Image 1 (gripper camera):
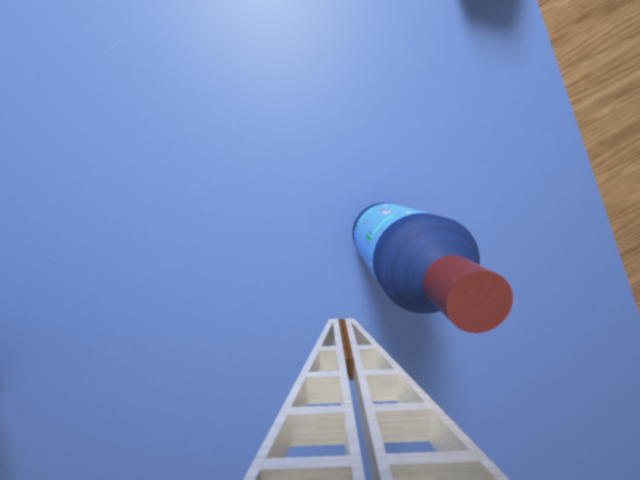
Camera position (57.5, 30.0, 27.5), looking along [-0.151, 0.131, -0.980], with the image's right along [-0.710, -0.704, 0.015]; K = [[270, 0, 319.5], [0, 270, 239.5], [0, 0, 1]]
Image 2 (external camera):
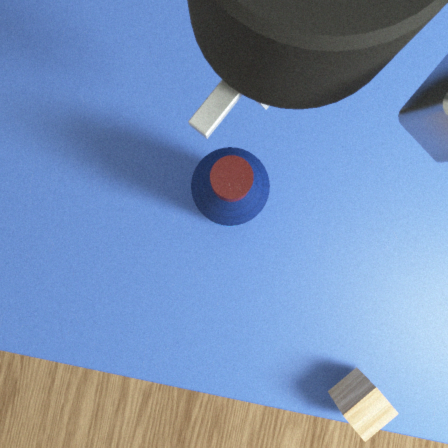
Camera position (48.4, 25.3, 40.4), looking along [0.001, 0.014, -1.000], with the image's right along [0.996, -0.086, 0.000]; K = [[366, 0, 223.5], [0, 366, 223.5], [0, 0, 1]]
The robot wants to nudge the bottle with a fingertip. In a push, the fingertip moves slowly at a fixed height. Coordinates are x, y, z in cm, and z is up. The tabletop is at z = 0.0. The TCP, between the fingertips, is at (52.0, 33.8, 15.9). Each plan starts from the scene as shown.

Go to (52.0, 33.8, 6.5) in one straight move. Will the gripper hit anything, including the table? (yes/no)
yes

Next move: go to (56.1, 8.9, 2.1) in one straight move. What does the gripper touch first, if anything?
Nothing
